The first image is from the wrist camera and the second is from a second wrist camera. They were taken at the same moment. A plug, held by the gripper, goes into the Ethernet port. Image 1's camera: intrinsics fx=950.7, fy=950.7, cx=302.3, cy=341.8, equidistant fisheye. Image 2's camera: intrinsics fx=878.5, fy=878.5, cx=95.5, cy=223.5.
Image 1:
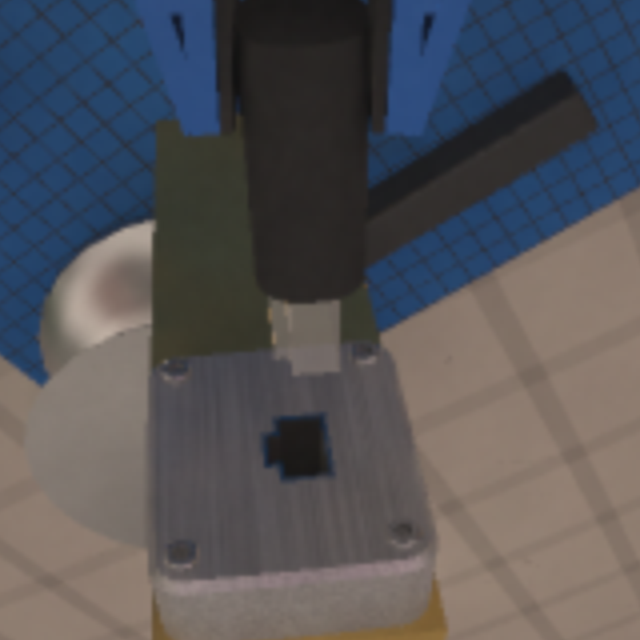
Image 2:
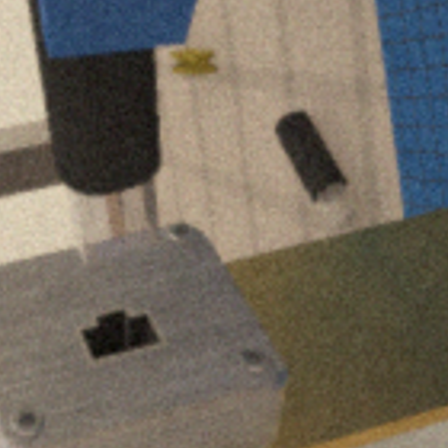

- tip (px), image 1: [311, 344]
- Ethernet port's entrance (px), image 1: [303, 446]
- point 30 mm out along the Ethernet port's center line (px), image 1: [298, 307]
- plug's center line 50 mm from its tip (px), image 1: [301, 32]
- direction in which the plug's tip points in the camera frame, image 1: [0.03, 0.67, 0.74]
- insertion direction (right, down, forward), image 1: [0.02, 0.72, 0.69]
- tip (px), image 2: [116, 241]
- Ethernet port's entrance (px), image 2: [120, 336]
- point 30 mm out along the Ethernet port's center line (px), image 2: [118, 201]
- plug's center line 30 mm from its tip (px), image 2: [97, 71]
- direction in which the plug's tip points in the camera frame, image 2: [0.10, 0.74, 0.66]
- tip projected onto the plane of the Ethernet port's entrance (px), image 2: [118, 344]
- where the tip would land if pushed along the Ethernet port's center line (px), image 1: [314, 450]

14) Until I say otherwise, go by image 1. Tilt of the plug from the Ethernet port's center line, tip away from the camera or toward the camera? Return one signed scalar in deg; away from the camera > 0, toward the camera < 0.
4

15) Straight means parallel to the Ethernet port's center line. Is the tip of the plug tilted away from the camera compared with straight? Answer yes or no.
yes

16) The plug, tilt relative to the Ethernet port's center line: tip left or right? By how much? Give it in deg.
0°

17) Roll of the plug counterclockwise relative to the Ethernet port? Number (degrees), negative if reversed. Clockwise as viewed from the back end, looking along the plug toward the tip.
0
